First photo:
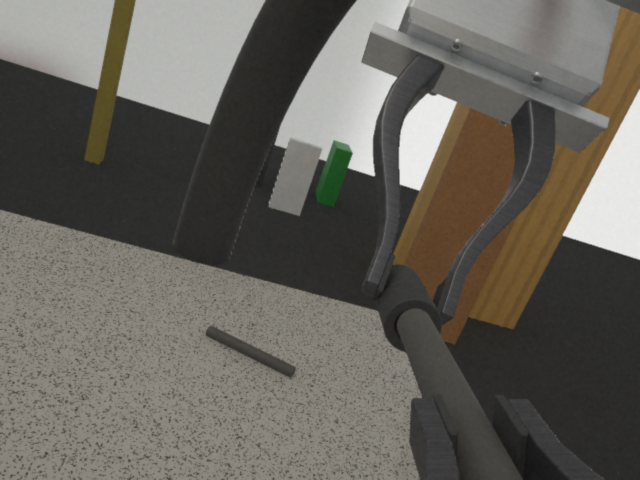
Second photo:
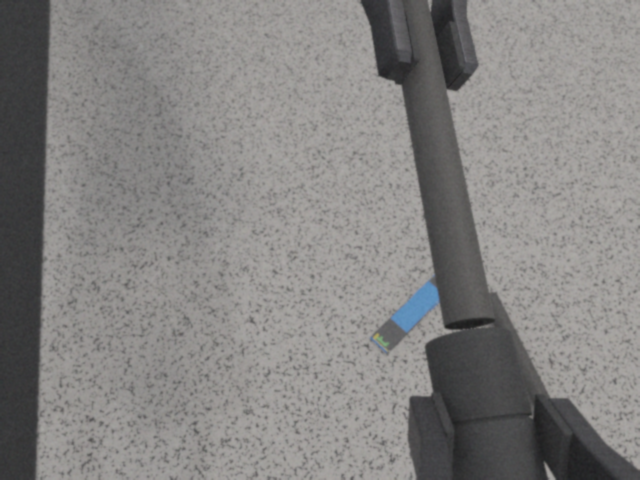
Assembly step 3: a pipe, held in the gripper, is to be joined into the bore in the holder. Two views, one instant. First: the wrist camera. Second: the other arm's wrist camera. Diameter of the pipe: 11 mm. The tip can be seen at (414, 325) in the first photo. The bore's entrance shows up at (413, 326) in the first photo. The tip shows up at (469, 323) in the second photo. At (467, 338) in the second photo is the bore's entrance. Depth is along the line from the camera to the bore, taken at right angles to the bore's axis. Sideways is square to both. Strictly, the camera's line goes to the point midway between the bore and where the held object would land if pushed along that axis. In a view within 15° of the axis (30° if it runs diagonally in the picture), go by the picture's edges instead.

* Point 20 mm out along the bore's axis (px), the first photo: (424, 354)
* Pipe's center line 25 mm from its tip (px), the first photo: (429, 357)
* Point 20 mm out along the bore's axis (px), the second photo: (448, 254)
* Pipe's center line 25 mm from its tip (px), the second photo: (449, 219)
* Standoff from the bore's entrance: 2.9 mm
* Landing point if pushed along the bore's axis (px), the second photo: (472, 336)
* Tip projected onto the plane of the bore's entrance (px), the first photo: (412, 321)

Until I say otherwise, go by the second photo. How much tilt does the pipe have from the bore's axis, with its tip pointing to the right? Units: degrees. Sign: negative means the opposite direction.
-1

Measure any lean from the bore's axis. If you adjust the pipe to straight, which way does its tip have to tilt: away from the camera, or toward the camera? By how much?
Toward the camera, 2 degrees

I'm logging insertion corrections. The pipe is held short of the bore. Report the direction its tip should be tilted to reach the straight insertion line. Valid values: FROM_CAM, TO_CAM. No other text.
TO_CAM

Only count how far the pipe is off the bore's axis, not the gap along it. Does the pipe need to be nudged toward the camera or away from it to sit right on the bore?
Away from it

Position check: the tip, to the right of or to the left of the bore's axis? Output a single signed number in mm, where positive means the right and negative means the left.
1.1

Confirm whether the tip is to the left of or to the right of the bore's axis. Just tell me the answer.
Right
